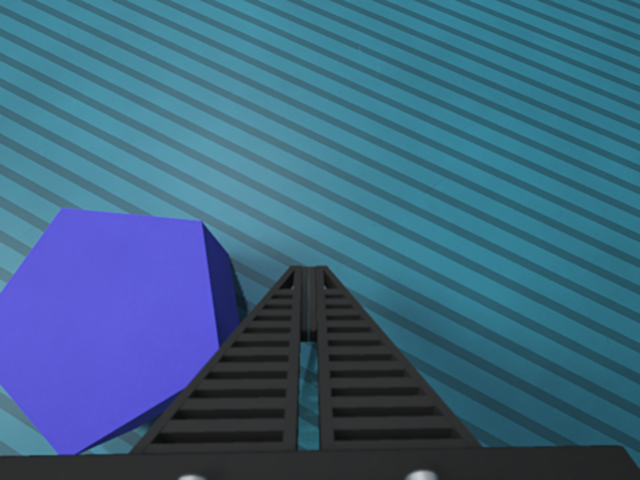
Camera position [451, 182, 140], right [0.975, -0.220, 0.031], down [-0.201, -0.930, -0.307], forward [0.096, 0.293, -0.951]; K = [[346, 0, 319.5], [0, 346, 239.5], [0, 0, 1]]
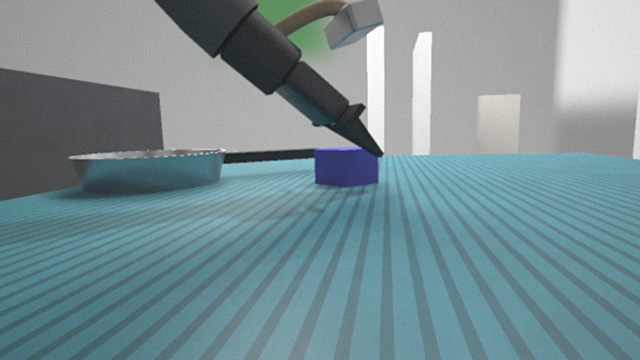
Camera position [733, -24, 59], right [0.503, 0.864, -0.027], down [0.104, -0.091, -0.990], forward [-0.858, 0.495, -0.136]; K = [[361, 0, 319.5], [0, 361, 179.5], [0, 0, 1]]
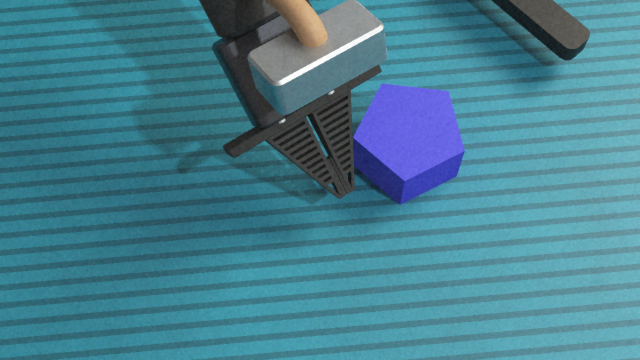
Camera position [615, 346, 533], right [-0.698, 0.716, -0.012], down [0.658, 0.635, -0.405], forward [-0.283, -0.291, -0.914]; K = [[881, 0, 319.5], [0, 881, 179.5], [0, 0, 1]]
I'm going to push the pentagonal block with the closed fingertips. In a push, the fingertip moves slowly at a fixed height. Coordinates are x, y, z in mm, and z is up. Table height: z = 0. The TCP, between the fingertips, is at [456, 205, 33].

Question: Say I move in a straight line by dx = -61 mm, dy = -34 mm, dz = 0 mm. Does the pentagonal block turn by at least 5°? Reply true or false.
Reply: true

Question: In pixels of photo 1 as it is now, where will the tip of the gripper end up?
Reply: [114, 438]

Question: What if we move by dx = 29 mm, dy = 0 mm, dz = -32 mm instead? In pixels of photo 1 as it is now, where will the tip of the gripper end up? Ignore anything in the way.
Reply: [379, 273]

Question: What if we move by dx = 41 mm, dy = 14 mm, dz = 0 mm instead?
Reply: [418, 206]
